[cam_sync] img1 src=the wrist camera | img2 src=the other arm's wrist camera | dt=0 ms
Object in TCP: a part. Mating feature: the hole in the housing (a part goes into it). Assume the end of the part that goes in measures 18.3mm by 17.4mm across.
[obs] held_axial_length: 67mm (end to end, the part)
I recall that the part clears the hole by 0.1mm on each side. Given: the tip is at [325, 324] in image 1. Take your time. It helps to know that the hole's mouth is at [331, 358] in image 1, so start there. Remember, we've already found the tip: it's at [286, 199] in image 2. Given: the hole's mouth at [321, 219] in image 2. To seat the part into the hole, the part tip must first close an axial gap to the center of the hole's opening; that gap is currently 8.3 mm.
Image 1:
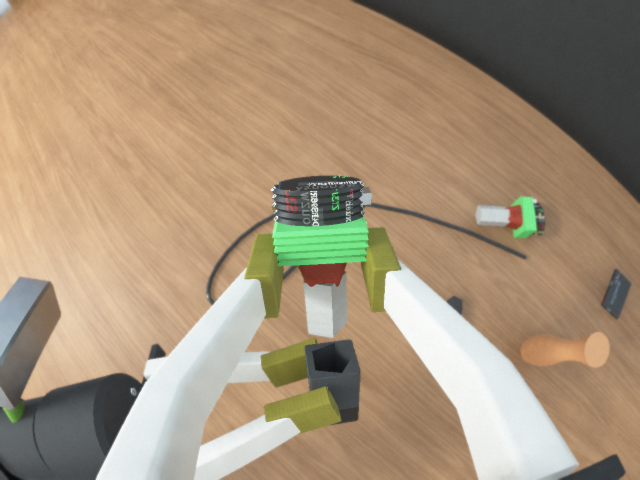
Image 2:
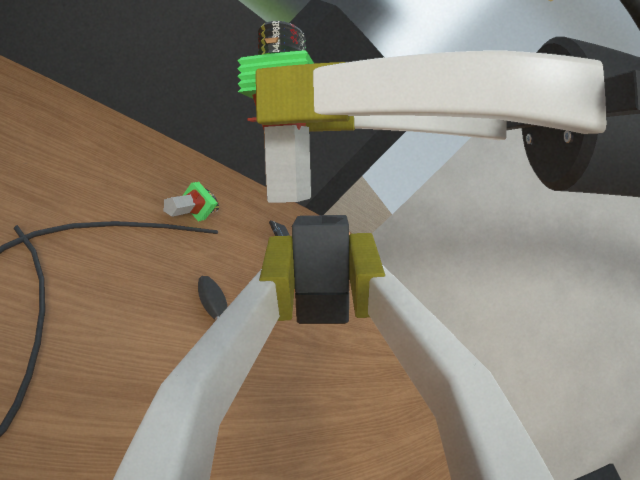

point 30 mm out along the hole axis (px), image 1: [329, 306]
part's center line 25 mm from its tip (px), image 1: [323, 280]
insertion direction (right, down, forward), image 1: [0.05, 0.87, 0.48]
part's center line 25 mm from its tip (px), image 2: [284, 136]
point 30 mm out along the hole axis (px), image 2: [319, 143]
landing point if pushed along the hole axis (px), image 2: [287, 220]
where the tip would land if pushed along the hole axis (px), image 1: [326, 337]
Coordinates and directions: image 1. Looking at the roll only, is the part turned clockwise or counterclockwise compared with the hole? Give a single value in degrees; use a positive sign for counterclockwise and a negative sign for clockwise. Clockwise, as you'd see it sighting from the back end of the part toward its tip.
-6.2
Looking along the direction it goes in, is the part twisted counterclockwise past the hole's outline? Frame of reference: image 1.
No.
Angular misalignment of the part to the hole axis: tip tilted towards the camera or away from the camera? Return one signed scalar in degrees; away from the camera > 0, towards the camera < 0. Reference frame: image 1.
0.0
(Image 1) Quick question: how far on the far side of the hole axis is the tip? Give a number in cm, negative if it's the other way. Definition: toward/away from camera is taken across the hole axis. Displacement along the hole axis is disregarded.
1.3
